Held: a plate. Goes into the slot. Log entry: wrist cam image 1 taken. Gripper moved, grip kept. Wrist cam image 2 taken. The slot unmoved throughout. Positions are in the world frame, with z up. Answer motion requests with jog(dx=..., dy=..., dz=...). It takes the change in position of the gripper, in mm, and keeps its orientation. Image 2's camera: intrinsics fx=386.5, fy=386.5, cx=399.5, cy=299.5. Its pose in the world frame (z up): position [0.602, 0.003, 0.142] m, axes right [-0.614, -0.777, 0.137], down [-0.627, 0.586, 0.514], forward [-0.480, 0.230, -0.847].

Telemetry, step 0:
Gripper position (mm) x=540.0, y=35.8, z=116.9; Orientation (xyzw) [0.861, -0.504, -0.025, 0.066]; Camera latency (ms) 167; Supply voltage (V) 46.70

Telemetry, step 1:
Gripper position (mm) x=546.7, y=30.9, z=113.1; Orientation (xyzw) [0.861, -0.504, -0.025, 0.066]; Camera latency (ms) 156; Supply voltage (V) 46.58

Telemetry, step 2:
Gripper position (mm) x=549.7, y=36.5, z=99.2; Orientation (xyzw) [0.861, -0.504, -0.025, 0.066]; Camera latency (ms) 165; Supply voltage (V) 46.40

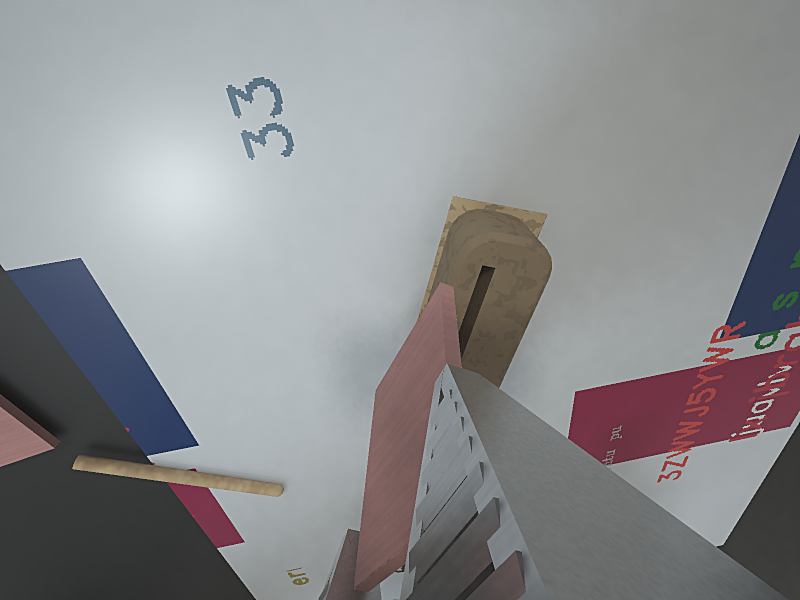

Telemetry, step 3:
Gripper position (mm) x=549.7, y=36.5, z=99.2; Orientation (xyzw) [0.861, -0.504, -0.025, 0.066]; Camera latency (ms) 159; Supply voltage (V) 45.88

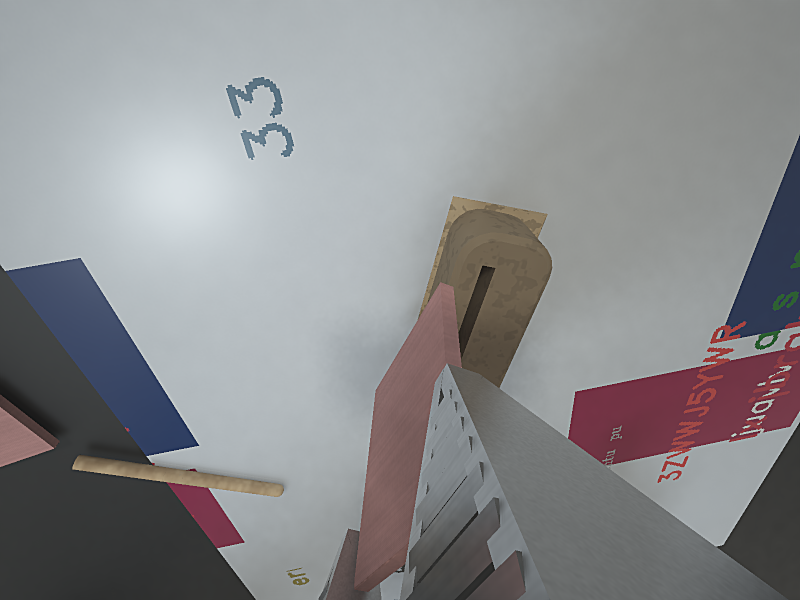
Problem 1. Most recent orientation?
[0.861, -0.504, -0.025, 0.066]
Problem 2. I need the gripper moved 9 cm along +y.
jog(dx=0.0, dy=90.0, dz=0.0)
